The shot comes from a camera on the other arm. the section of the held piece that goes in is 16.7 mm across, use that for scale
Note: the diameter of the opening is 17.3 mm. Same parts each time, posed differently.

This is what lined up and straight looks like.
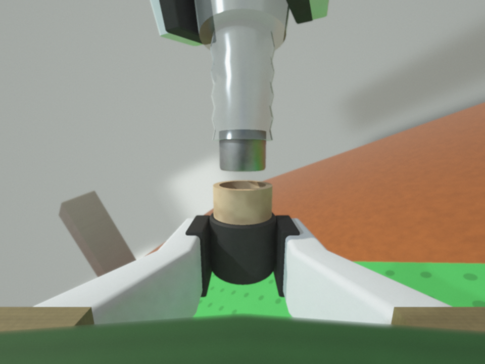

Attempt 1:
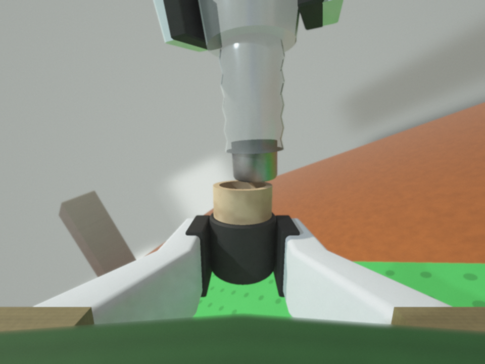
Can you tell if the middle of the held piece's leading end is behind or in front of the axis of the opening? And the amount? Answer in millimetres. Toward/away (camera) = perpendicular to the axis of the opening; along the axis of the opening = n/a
3.1 mm behind

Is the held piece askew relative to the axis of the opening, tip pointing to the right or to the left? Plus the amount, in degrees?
3 deg right

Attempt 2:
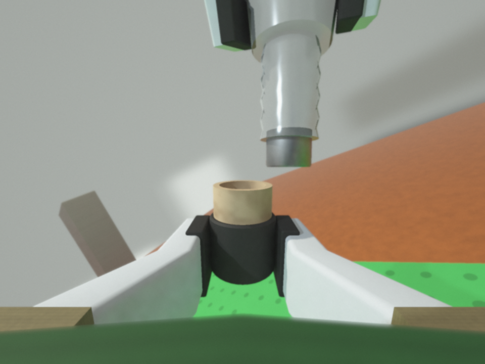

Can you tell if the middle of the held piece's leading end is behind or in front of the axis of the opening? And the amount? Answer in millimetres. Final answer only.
5.2 mm behind

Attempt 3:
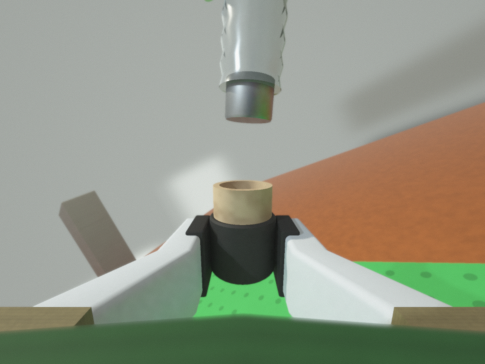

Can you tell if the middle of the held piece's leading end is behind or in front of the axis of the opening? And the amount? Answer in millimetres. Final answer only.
0.9 mm behind

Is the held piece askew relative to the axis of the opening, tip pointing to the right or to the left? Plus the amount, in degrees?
3 deg left

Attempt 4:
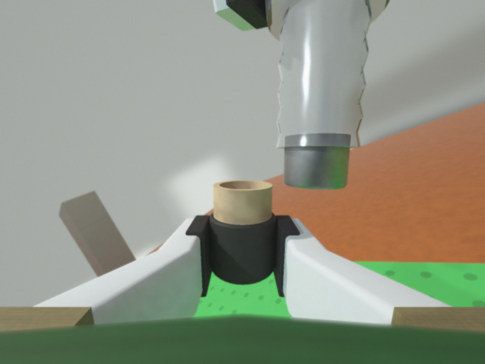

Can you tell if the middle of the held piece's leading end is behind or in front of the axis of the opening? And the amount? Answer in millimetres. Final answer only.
13.4 mm in front

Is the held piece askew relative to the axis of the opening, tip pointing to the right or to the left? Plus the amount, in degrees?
0 deg
